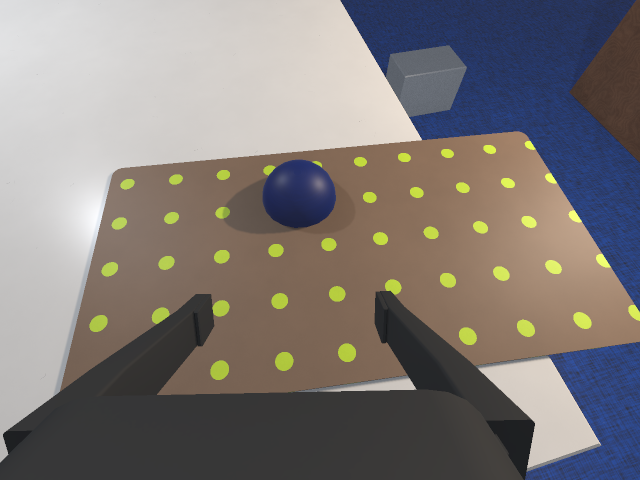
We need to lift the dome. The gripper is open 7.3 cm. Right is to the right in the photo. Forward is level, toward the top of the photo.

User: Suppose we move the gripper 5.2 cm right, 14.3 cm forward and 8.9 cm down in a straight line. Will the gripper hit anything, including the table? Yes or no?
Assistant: Yes
